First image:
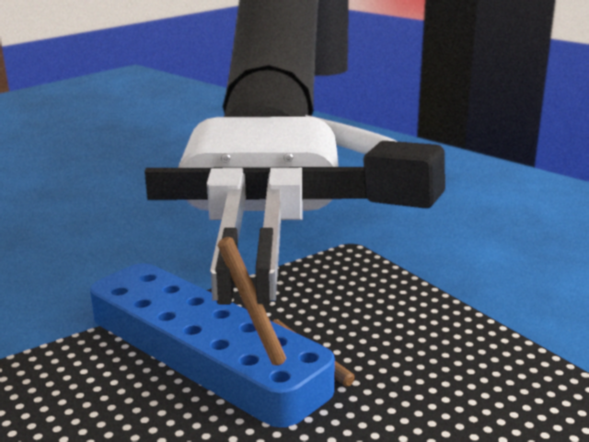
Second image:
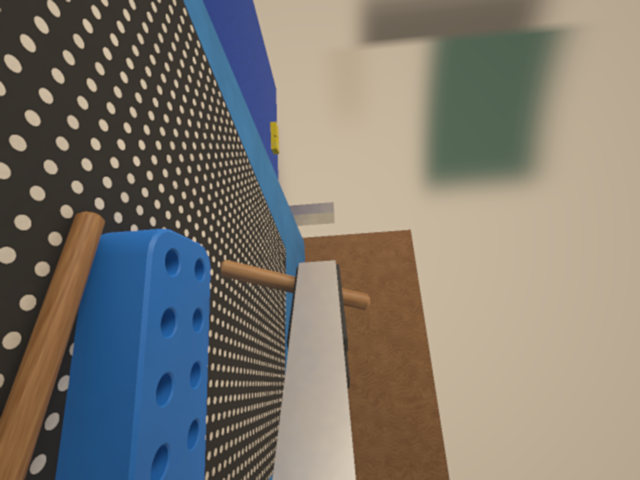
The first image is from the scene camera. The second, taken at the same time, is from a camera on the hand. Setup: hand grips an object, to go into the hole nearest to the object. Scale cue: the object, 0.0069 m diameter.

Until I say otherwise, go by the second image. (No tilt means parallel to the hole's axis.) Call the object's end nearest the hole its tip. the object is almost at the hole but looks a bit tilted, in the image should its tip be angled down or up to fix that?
its tip should be angled down.
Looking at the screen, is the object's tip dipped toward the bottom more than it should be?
No
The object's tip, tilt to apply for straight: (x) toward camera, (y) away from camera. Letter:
y
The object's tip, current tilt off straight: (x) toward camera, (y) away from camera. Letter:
x
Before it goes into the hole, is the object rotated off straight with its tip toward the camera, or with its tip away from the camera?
It's rotated with its tip toward the camera.
